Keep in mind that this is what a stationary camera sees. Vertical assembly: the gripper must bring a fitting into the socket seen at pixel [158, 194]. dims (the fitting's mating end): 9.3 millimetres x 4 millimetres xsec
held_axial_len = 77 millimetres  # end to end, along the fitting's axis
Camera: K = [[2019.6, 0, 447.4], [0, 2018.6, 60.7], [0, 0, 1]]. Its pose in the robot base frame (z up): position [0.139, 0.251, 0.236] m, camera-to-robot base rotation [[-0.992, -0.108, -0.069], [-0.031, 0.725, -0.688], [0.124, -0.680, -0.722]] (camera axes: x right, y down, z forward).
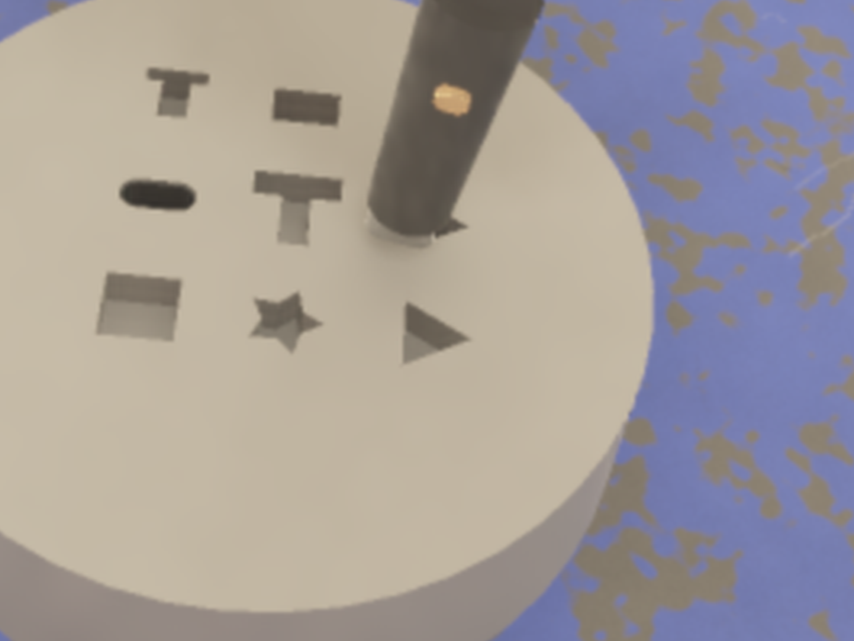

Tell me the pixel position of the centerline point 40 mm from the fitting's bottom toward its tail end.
[471, 29]
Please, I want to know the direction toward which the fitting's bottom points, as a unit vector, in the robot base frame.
[0.11, 0.00, -0.99]
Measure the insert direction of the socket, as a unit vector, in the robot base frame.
[0.00, 0.00, -1.00]
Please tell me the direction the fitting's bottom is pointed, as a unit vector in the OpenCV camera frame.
[-0.23, 0.66, 0.71]
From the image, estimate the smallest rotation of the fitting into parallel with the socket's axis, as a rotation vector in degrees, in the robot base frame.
[0, 6, 0]
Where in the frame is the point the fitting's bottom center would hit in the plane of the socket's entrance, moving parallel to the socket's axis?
[398, 235]
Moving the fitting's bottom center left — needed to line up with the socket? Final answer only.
Yes
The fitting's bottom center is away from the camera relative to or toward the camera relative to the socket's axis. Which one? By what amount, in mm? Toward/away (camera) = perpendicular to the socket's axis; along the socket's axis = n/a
Toward, 3.0 mm
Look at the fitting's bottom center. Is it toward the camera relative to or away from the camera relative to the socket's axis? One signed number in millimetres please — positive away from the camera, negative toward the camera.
-3.0
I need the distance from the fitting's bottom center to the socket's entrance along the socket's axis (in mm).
0.6 mm
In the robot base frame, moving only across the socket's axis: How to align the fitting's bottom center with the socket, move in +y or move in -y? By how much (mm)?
-y, 2.7 mm
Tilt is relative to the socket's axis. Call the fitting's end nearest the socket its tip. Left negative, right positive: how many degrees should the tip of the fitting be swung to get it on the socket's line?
6°
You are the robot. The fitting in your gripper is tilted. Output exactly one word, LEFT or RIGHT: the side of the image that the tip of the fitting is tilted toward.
LEFT
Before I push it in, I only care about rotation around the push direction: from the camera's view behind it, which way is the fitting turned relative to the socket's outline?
Clockwise
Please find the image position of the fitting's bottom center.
[399, 232]
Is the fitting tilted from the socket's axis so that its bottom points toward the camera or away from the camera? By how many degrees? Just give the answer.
0 degrees
